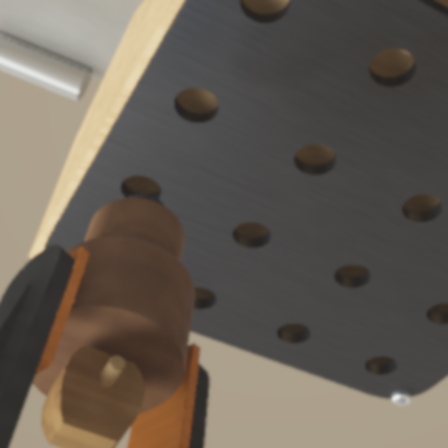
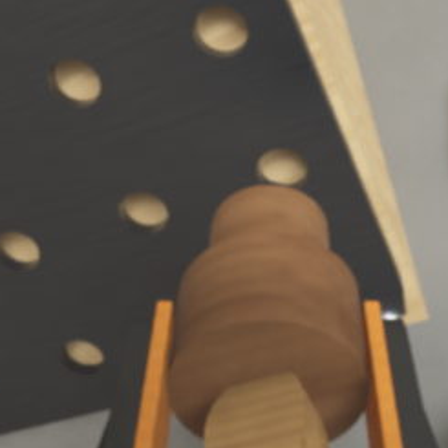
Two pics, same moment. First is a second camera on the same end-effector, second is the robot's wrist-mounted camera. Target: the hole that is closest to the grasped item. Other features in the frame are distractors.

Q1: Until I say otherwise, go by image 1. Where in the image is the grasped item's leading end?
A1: (143, 212)
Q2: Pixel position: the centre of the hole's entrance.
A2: (196, 105)
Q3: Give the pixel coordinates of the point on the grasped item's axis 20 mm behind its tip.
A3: (122, 291)
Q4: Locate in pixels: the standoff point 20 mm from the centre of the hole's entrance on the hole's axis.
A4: (182, 171)
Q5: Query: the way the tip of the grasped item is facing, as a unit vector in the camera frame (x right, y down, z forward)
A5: [-0.01, -0.49, 0.87]
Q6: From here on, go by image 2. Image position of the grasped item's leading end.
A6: (269, 204)
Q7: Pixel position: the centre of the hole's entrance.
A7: (282, 171)
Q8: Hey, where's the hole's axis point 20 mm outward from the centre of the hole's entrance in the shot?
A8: (272, 232)
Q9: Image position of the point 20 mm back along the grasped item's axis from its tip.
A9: (268, 301)
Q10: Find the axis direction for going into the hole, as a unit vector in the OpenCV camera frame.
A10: [0.10, -0.41, 0.91]
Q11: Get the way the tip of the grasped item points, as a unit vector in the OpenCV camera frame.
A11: [0.01, -0.51, 0.86]
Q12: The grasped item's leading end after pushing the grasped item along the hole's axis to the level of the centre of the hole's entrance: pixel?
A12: (283, 128)
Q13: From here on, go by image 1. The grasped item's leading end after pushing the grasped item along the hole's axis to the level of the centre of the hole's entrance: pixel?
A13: (165, 124)
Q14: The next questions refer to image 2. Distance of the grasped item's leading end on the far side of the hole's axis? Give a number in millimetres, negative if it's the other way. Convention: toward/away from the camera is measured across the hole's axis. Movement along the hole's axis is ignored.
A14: -9
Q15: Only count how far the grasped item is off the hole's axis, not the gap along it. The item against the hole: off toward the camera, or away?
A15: toward the camera
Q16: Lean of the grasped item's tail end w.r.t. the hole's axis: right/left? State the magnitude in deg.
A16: 6 deg right
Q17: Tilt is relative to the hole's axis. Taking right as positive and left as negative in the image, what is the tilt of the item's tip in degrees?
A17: -6°
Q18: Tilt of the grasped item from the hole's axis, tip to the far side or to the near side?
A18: near side
